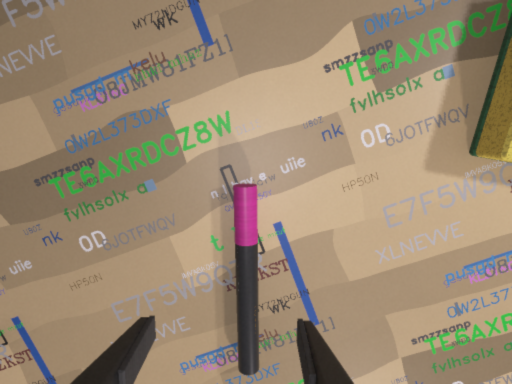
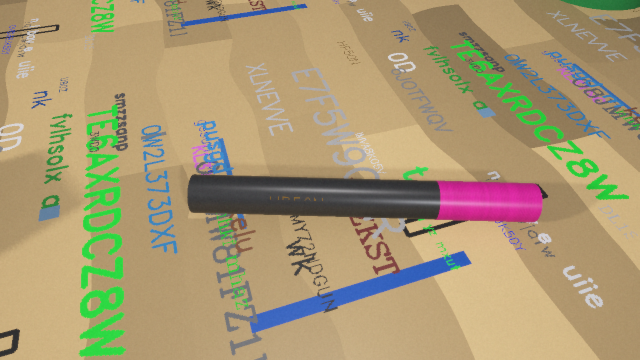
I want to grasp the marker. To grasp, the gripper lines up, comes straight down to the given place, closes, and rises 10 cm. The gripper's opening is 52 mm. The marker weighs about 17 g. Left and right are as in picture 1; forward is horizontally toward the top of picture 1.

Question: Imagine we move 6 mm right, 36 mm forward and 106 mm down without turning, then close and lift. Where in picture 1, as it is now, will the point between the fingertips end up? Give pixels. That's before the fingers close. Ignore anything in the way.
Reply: (248, 183)

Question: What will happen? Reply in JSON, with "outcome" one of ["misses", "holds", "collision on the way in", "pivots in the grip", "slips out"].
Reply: {"outcome": "holds"}
